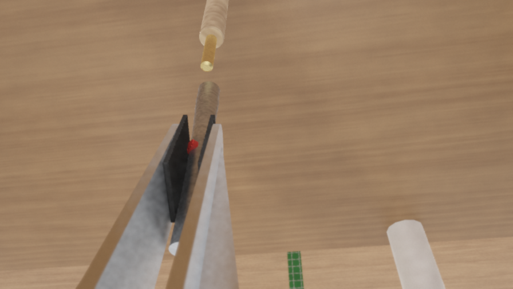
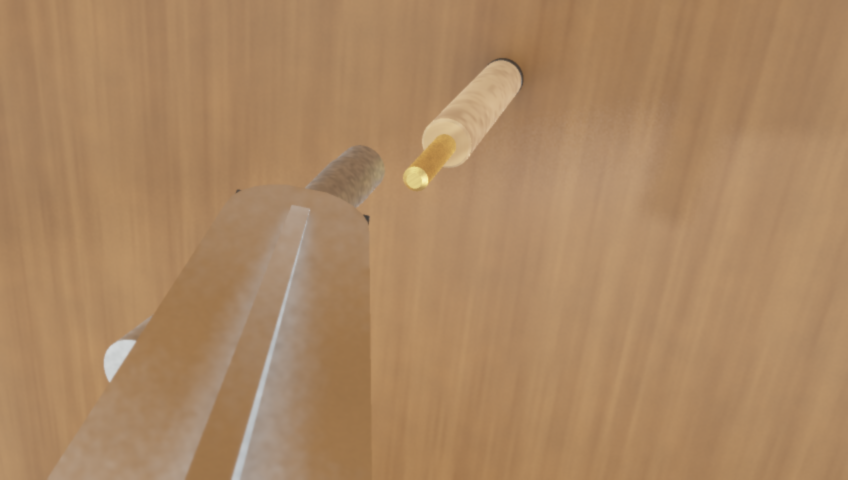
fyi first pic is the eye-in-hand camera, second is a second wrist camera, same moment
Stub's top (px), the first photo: (206, 67)
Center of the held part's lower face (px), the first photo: (209, 89)
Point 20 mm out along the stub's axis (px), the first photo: (201, 95)
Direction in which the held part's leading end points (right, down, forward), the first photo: [0.00, -0.71, 0.71]
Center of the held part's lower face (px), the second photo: (362, 167)
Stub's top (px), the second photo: (414, 180)
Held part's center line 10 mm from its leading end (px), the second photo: (345, 183)
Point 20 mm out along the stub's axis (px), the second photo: (383, 216)
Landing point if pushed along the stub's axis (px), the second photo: (364, 165)
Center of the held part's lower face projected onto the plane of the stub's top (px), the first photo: (209, 88)
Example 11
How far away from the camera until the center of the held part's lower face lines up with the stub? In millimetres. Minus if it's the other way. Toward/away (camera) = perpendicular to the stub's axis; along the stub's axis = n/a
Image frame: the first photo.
-10.8
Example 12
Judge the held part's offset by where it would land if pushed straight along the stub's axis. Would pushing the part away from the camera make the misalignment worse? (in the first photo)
Yes
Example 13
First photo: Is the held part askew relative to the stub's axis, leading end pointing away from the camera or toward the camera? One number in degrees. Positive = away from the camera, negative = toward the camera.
0
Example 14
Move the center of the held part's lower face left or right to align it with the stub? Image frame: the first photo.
Left
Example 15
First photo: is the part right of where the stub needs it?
yes
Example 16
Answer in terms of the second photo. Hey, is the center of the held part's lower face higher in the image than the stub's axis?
Yes
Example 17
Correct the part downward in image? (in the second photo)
Yes
